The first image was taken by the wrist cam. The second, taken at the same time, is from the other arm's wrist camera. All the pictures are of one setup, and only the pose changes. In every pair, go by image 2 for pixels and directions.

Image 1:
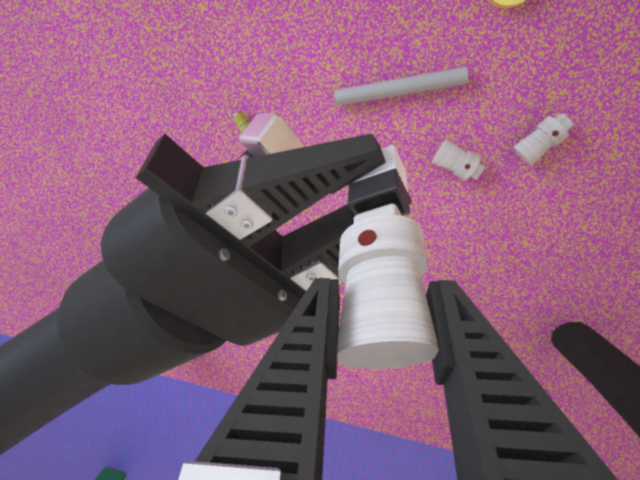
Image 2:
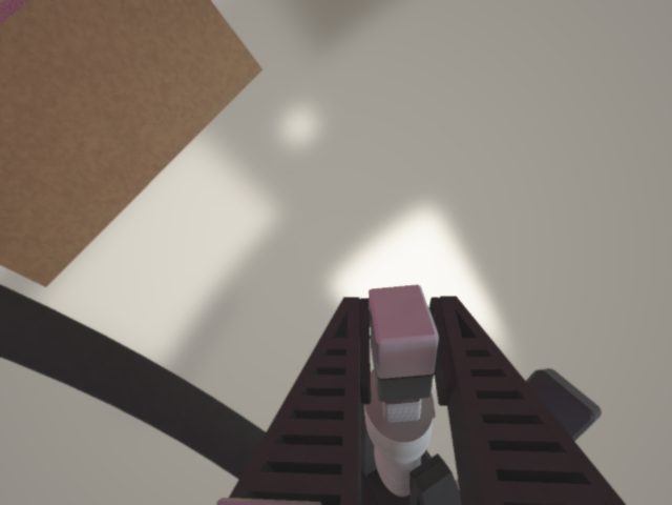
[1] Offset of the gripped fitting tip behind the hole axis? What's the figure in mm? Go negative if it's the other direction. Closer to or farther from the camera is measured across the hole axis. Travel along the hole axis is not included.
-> 0.0
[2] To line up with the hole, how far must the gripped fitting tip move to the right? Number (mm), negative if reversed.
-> 0.1
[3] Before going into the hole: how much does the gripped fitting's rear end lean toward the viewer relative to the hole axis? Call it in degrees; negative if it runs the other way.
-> -0.4
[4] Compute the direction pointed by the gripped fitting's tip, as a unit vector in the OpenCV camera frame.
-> [-0.09, -0.80, -0.60]

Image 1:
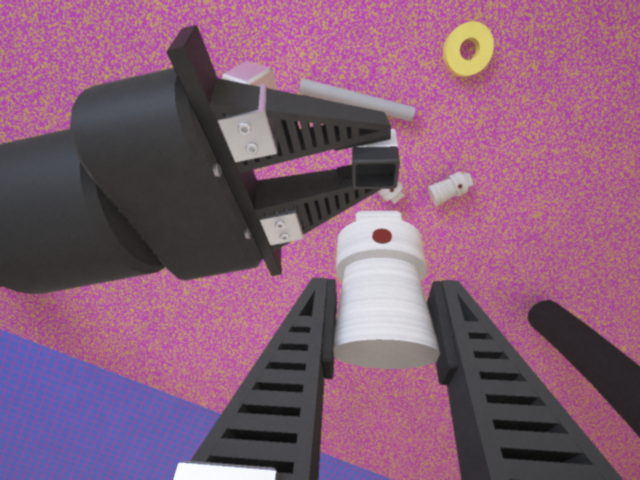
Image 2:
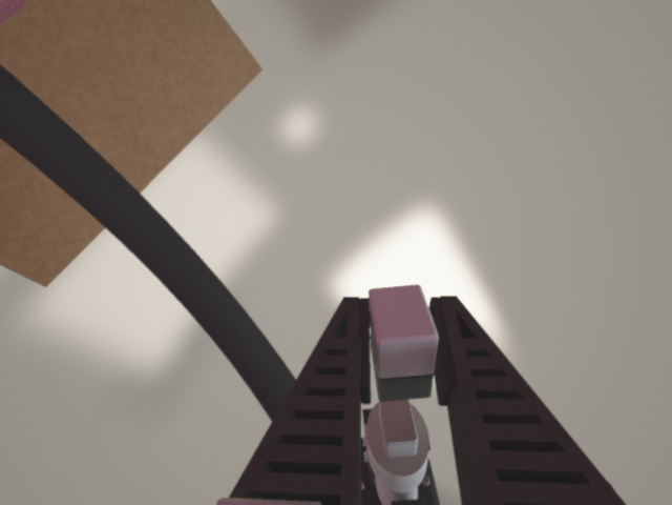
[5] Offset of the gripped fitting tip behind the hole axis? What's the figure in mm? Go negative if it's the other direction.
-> 0.0
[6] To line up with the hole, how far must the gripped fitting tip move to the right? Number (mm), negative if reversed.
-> 0.0
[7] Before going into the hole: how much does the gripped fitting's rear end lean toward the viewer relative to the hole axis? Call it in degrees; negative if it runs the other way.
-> 0.0
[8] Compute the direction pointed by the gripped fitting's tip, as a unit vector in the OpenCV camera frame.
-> [-0.09, -0.80, -0.59]

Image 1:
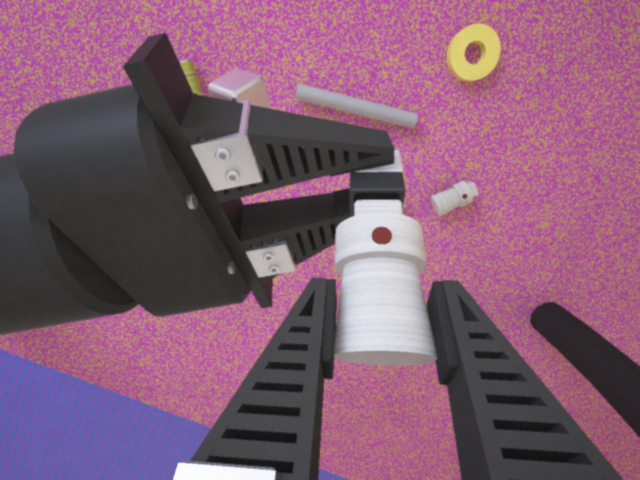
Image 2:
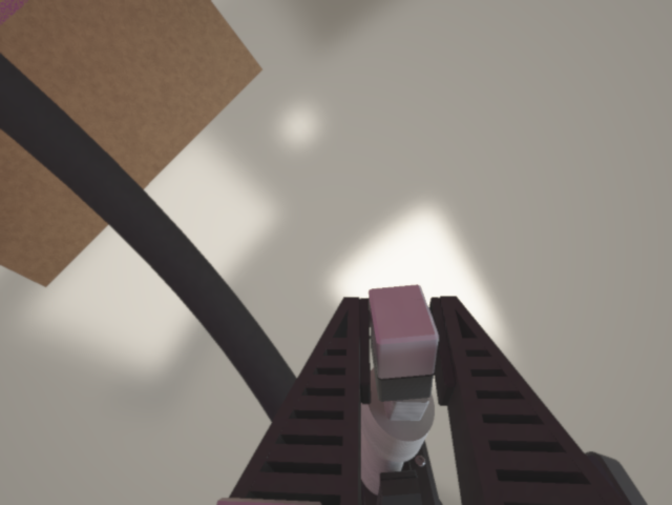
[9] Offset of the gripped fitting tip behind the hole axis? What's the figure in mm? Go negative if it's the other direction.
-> 0.5
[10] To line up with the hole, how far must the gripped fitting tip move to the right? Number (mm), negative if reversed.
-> -2.2
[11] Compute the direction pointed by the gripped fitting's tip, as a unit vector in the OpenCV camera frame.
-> [0.11, -0.80, -0.59]

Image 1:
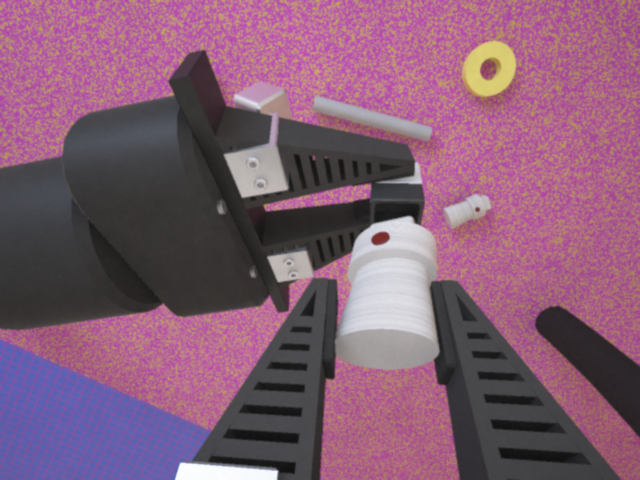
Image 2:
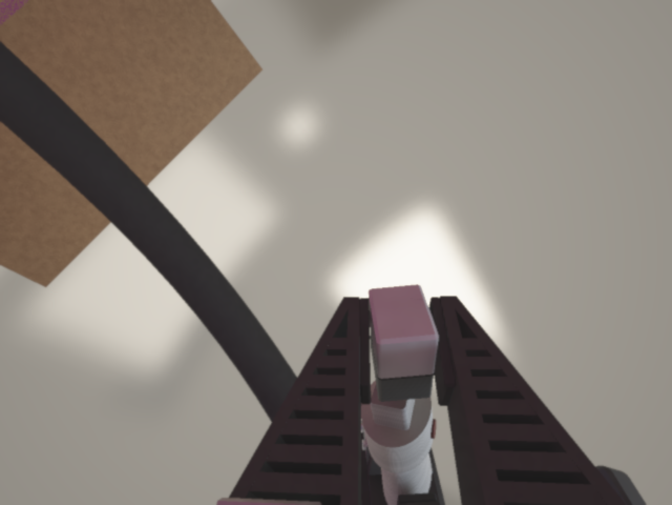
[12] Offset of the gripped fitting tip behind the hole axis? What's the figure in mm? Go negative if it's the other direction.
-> -0.8
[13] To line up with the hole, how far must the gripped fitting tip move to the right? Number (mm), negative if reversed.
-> 1.7
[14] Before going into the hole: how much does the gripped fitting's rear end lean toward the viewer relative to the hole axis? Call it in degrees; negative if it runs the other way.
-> 5.4
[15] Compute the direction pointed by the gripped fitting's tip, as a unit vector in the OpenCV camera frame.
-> [-0.19, -0.85, -0.49]

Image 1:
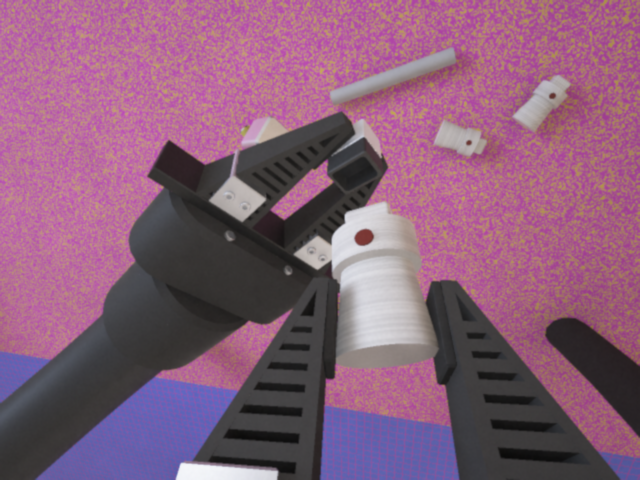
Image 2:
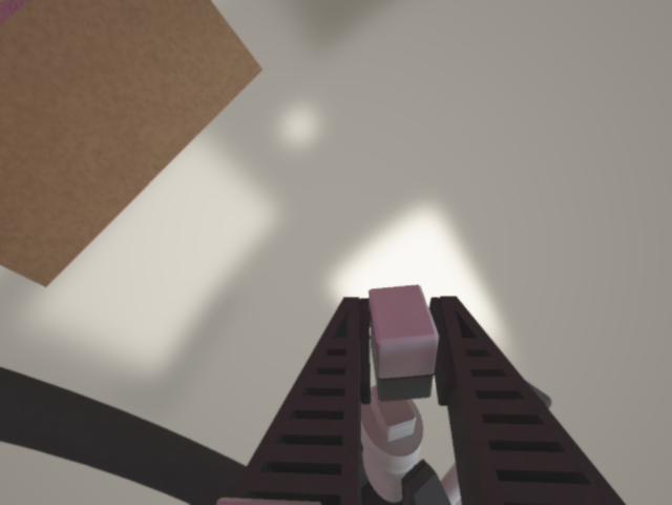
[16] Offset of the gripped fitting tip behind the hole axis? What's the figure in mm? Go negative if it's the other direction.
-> 4.8
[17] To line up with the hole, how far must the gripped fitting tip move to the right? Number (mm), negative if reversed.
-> 1.6
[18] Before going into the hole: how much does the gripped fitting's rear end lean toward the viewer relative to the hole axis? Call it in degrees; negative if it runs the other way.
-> 0.7
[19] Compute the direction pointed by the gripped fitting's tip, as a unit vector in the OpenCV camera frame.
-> [-0.02, -0.80, -0.59]

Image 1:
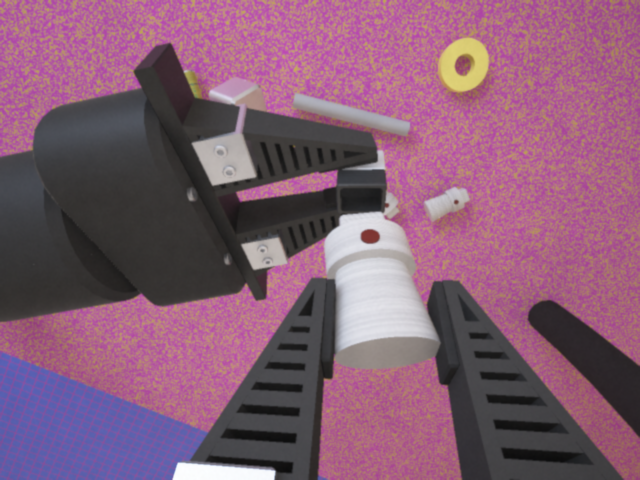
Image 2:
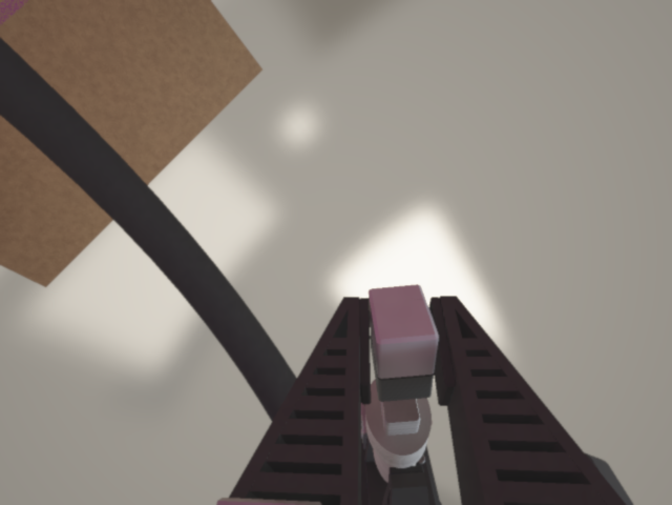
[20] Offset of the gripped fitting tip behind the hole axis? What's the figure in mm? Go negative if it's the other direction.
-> -0.1
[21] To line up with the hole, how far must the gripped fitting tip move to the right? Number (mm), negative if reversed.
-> -0.2
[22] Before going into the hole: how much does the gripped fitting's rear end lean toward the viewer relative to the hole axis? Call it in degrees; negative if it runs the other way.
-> -7.6
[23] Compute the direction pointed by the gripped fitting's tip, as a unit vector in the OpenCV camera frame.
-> [-0.08, -0.71, -0.70]
